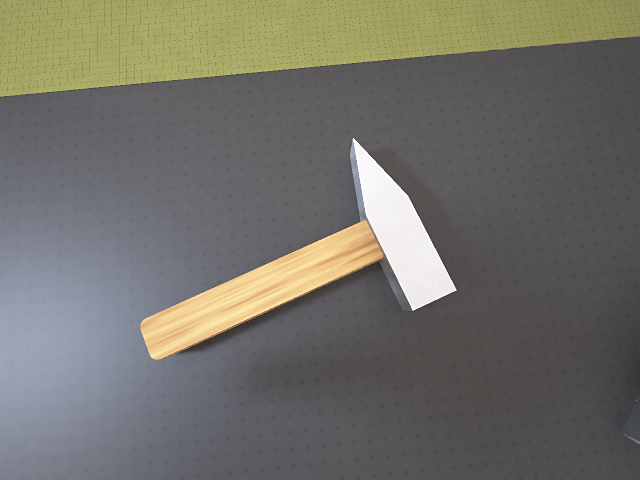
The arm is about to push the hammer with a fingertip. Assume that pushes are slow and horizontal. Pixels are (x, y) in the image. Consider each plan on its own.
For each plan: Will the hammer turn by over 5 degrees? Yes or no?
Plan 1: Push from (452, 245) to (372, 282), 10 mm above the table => Yes
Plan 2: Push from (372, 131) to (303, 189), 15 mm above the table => Yes
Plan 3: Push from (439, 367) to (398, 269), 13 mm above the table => No
